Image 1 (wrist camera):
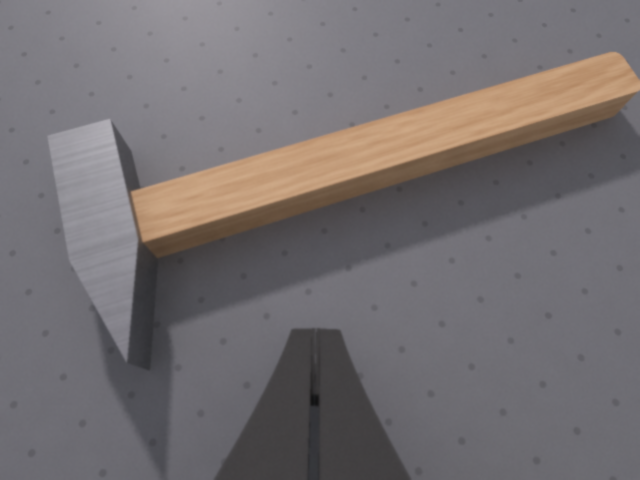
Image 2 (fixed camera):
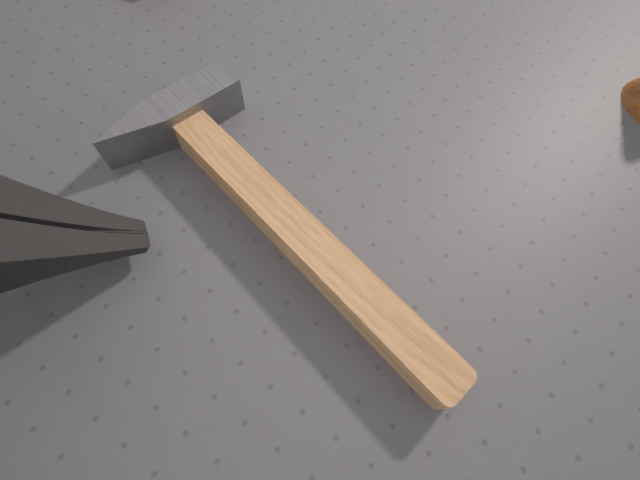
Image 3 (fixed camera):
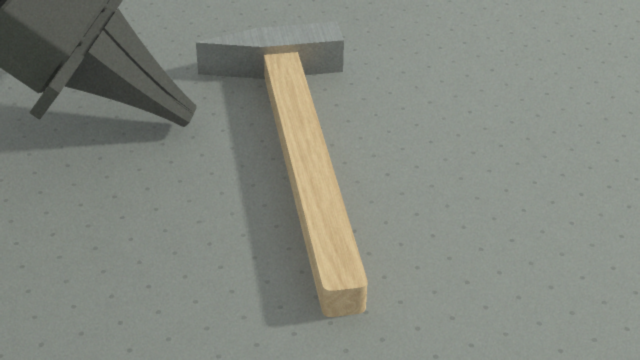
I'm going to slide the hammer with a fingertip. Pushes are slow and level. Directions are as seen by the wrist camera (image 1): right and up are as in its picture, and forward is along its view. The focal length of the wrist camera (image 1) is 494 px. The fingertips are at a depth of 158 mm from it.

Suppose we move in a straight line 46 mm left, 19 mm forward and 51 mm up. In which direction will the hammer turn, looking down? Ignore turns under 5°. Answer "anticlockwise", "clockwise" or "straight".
anticlockwise

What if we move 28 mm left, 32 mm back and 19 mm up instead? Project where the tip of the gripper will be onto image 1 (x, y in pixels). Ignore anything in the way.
(207, 283)

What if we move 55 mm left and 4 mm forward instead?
(146, 330)

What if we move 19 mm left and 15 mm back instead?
(250, 343)

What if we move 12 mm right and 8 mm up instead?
(354, 309)
